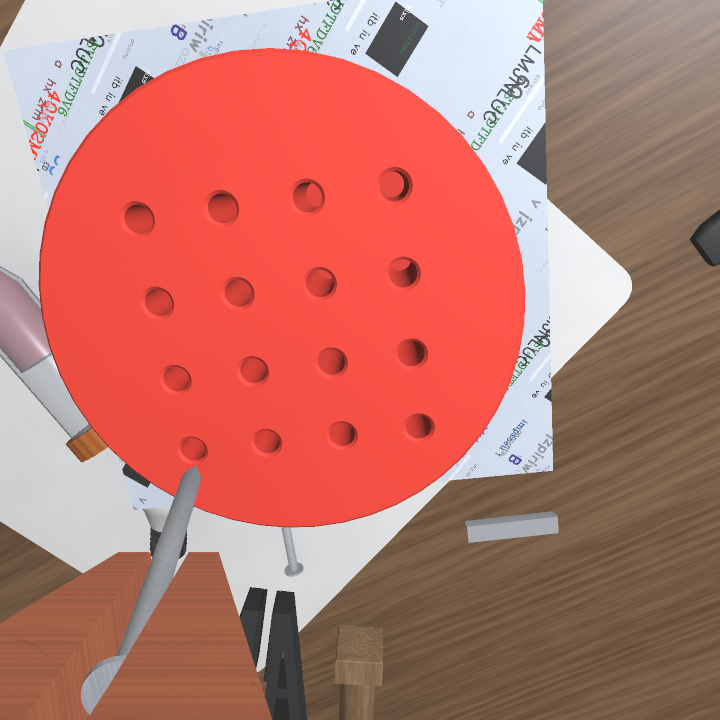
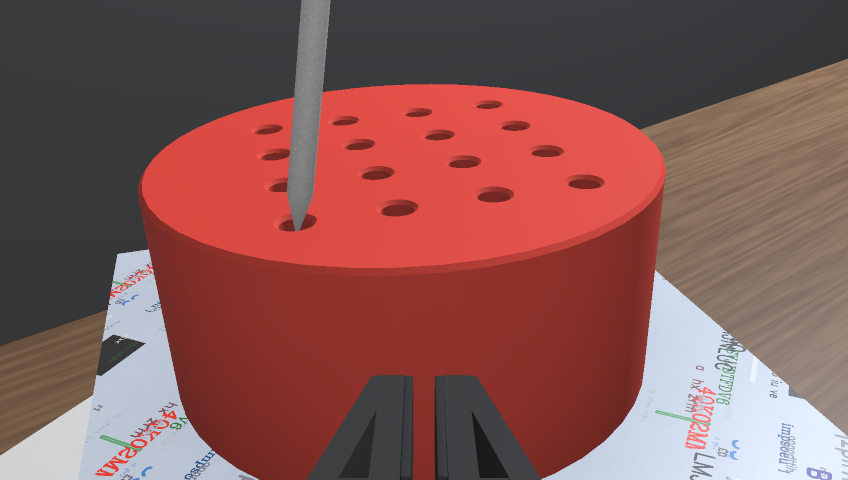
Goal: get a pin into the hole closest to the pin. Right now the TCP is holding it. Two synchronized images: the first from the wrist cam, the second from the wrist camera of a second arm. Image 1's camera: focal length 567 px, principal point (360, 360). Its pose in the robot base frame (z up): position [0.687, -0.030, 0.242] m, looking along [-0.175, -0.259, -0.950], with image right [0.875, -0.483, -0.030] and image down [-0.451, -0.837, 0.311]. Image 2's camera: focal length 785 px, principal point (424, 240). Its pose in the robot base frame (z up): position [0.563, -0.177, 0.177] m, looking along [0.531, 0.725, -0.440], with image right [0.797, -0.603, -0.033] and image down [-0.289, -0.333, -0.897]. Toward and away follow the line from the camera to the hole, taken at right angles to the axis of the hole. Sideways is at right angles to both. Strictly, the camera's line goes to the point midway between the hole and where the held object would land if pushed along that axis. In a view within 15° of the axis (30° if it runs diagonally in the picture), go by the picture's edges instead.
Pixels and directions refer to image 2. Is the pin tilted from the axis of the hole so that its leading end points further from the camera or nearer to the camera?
nearer
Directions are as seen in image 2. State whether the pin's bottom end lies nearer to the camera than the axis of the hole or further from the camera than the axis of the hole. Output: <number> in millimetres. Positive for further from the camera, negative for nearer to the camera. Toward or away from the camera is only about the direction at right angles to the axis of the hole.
-4.2
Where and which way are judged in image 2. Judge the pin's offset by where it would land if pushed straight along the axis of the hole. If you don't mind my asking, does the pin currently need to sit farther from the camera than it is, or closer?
farther
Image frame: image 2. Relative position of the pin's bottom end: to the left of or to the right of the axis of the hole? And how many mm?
0.1 mm right
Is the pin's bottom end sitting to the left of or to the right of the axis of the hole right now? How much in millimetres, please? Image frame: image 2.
0.1 mm right
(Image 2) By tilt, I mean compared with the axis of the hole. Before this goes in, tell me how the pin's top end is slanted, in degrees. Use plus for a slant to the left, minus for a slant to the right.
-10°
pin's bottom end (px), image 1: (195, 466)
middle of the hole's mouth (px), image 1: (192, 450)
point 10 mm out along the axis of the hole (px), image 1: (178, 471)
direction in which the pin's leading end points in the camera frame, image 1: [-0.15, -0.23, 0.96]
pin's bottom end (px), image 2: (297, 231)
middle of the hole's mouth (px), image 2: (295, 222)
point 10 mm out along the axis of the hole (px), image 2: (288, 167)
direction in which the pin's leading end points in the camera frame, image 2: [-0.13, 0.93, 0.34]
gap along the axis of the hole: 0.2 mm
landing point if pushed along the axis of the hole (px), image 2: (297, 232)
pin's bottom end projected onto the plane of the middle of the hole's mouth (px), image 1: (195, 466)
